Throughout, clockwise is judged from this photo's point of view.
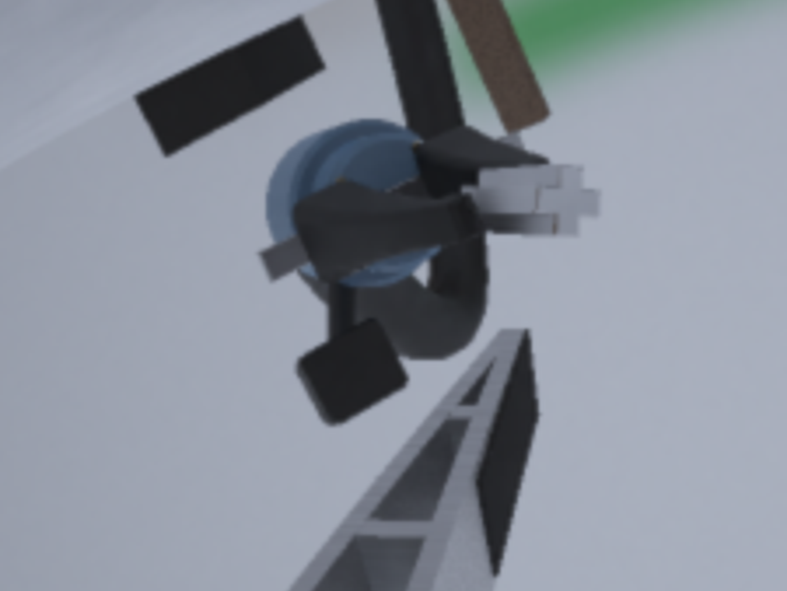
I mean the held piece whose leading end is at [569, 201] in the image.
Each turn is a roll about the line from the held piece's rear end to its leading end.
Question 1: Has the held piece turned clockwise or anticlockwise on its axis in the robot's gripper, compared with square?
clockwise

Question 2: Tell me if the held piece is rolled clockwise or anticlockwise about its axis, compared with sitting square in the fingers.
clockwise
